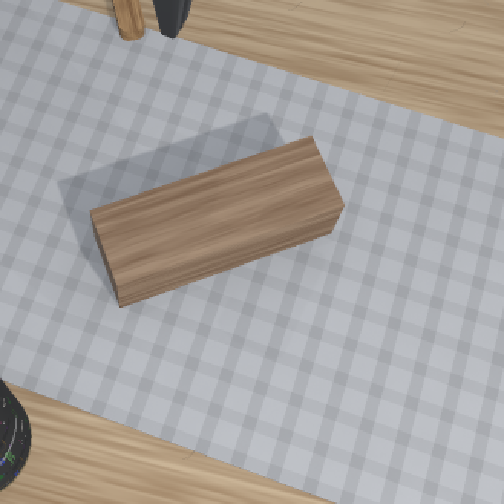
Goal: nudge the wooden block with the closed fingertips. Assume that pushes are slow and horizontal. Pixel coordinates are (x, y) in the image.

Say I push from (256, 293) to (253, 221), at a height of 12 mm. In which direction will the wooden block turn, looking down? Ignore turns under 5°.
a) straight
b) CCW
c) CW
b

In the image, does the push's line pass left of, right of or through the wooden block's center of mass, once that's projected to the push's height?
Right of it

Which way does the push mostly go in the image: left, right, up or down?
up
